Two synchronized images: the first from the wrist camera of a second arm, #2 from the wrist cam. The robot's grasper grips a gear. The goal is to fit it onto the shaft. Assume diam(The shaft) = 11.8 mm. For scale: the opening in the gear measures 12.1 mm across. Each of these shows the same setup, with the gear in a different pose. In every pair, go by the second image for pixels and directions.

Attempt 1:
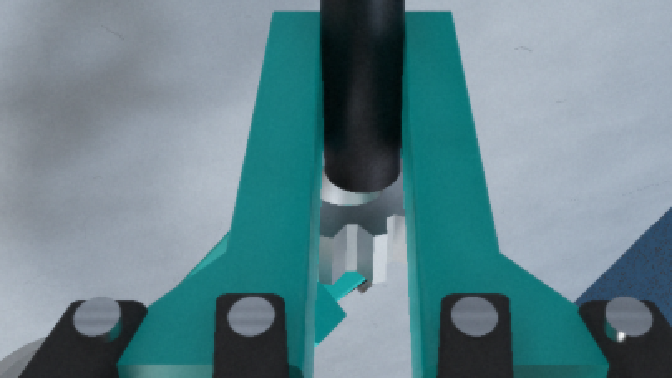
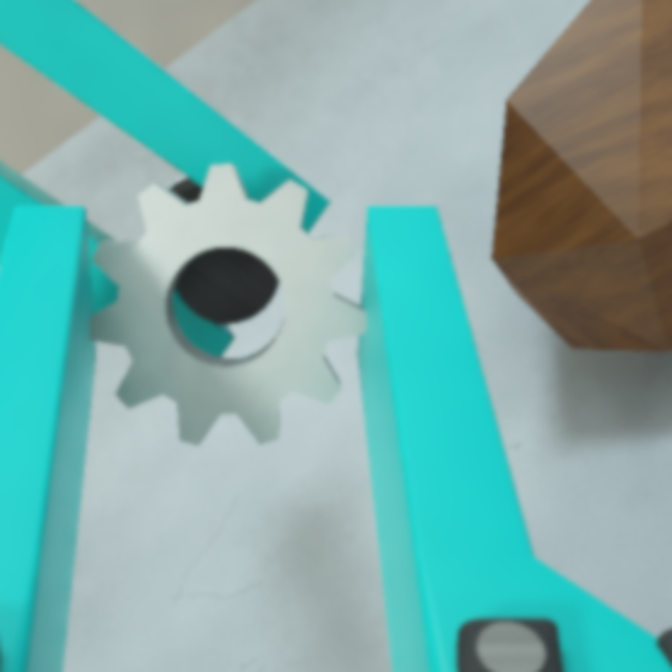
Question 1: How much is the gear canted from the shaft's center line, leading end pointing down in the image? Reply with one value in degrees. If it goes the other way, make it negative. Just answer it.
+2
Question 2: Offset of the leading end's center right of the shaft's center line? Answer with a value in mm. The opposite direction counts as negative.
0.0
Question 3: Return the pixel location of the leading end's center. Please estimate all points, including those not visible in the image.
(229, 301)
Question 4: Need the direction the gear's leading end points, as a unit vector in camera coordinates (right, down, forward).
[0.04, 0.03, 1.00]

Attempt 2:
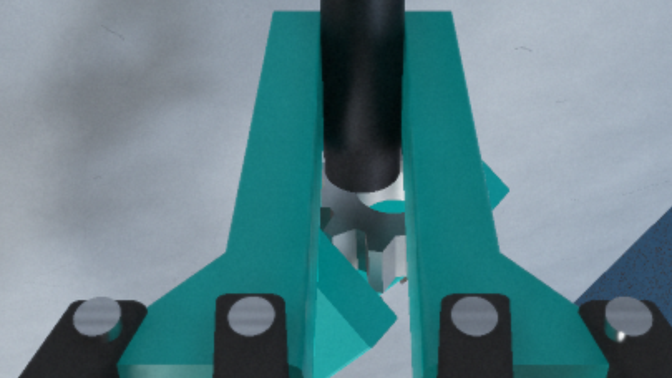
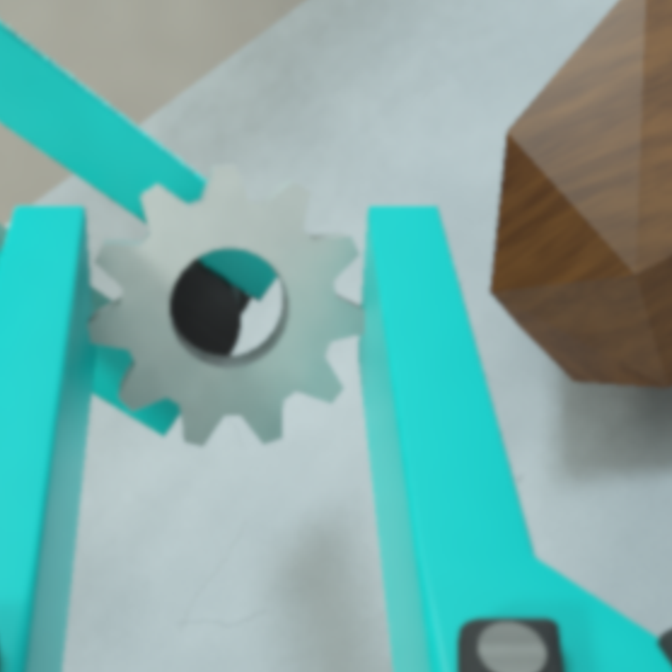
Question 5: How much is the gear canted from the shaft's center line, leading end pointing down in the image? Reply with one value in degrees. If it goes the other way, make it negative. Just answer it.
0
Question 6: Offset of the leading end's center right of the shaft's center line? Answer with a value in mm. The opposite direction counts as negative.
+4.1
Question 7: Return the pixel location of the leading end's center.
(225, 299)
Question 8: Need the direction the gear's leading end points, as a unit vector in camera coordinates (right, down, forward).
[-0.06, -0.01, 1.00]
